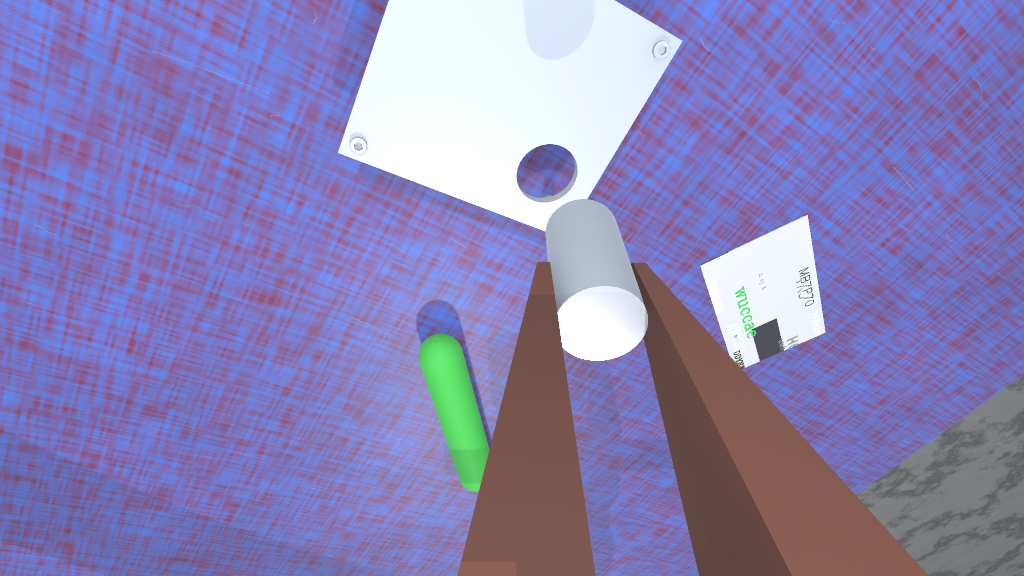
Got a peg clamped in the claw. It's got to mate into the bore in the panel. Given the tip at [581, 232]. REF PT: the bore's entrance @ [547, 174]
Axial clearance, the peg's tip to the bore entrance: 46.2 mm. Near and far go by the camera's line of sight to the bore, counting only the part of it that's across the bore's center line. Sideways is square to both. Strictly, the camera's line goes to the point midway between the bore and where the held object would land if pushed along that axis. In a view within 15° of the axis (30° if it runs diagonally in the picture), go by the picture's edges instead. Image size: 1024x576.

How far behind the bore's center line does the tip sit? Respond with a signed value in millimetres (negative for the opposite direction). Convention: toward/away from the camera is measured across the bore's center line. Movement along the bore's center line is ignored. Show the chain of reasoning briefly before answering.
Tip at [581, 232], bore at [547, 174]
Gap along the axis ≈ 46.2 mm
Pushed straight in, it lands at [549, 171]
Its miss has a component of 1.8 px toward the viewer
Scale that way ≈ 2.43 px/mm
Offset = 1.8 / 2.43 = 0.7 mm
Answer: -0.7
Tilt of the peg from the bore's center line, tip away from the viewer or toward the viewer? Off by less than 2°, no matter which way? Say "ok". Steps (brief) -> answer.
Tip at [581, 232]
30 mm back along its center line: [592, 286]
If it were straight, that would be at [611, 289]
The difference has a component of 9.7 px toward the viewer
At about 3.0 px/mm, that's 9.7 / 3.0 = 3.2 mm
Its rear end leans asin(3.2 / 30) = 6° that way, so its tip points away from the viewer
Answer: Away
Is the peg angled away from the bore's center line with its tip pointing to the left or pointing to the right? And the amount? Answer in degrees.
7° right
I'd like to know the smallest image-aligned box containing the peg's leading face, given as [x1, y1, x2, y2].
[545, 199, 616, 262]
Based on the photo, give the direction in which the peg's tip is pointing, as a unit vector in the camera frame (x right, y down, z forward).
[0.01, -0.55, 0.83]
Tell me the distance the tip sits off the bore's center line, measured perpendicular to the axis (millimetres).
1.4
